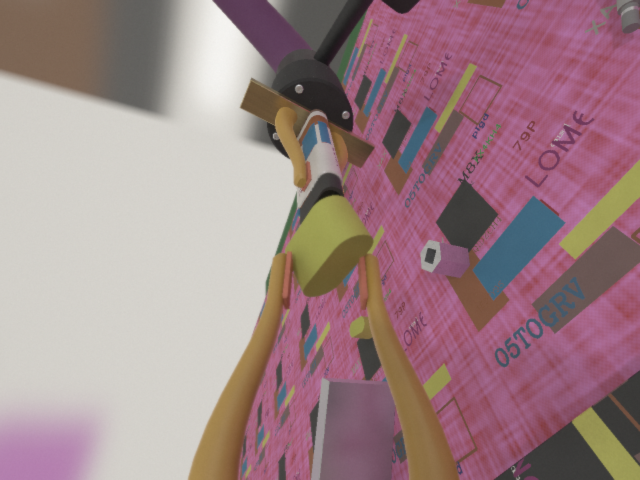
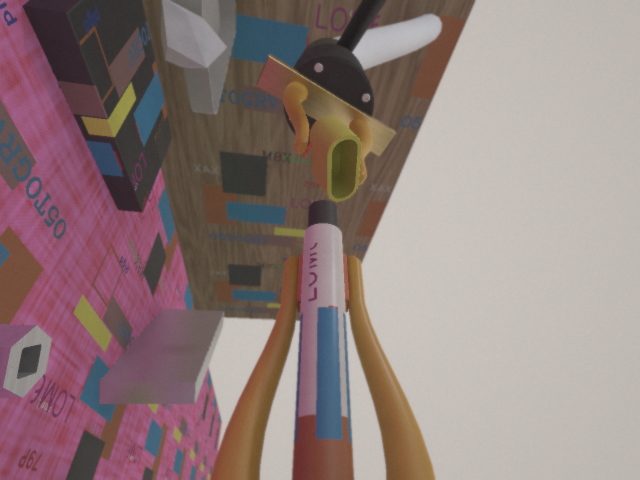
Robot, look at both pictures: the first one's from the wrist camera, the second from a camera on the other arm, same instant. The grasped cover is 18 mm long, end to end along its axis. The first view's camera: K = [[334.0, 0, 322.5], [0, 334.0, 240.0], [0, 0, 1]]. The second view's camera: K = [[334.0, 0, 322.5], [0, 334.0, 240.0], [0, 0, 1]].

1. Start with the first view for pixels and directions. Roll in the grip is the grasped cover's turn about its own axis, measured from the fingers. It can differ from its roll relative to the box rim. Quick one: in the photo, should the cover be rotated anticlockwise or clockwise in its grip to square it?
It should be rotated anticlockwise in its grip.
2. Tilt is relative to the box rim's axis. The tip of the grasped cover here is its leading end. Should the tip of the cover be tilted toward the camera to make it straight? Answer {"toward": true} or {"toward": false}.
{"toward": false}
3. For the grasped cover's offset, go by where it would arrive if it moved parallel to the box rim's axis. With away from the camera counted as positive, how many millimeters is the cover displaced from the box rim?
-10.9 mm
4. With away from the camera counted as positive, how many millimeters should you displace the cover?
10.9 mm
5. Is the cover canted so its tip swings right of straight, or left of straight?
Left
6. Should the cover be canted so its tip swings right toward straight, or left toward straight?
Right
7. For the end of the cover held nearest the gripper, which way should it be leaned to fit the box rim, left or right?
left
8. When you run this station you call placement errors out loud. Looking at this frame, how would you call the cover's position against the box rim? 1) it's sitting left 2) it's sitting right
1
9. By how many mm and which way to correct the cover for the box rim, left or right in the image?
3.1 mm right
